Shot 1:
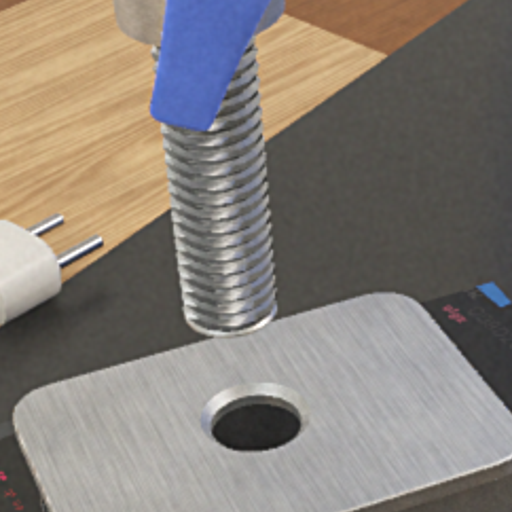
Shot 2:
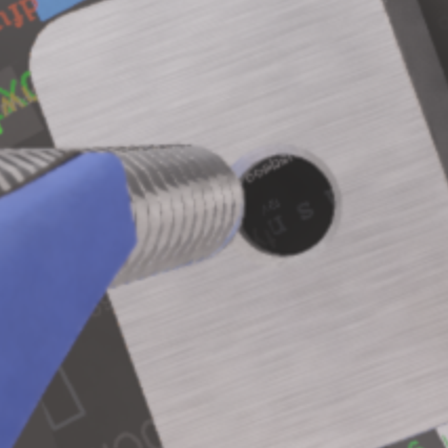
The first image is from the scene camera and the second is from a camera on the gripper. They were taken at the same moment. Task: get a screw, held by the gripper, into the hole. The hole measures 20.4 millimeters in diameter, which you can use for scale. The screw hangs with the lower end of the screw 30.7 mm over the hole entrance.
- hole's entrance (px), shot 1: [255, 416]
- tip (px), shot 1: [230, 312]
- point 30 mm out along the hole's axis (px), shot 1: [244, 305]
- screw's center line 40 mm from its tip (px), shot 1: [213, 142]
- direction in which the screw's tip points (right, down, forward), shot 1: [0.06, 0.78, 0.63]
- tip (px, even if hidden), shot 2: [186, 203]
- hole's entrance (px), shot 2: [279, 206]
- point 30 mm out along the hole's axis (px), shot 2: [208, 220]
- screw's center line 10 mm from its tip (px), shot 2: [154, 208]
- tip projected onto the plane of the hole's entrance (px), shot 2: [262, 191]
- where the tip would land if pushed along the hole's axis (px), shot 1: [242, 426]
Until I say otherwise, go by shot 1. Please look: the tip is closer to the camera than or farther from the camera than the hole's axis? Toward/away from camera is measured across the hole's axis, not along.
closer
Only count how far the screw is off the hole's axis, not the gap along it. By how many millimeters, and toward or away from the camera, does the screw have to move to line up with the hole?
3.1 mm away from the camera.
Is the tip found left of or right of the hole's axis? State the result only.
left
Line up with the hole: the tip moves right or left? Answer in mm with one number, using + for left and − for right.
-3.0
